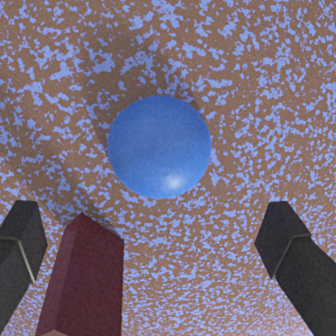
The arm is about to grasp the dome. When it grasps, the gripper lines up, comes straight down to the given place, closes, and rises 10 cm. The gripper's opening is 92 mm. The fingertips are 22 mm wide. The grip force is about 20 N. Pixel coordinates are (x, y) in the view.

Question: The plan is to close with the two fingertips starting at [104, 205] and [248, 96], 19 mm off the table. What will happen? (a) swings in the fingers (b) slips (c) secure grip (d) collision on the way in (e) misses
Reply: b
